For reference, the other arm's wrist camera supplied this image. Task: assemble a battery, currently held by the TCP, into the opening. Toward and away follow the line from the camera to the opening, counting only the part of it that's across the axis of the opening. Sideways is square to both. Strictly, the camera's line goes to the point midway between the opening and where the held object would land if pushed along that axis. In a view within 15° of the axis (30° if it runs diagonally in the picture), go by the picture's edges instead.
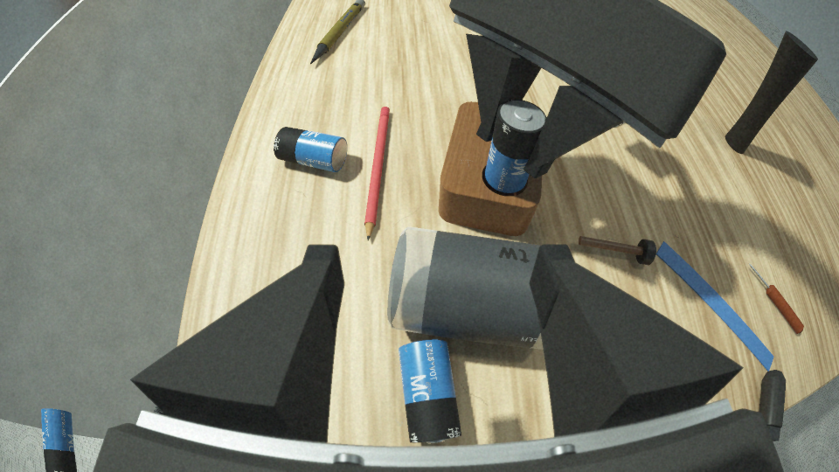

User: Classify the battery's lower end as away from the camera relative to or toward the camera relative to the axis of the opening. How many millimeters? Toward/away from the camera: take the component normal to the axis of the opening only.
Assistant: 0.8 mm away
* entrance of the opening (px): (505, 177)
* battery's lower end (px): (505, 176)
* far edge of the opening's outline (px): (509, 160)
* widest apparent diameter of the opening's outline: 47 px
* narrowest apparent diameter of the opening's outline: 35 px
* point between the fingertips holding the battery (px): (511, 153)
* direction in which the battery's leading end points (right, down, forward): [0.02, 0.49, 0.87]
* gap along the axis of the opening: 0.2 mm
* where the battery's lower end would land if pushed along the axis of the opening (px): (505, 176)
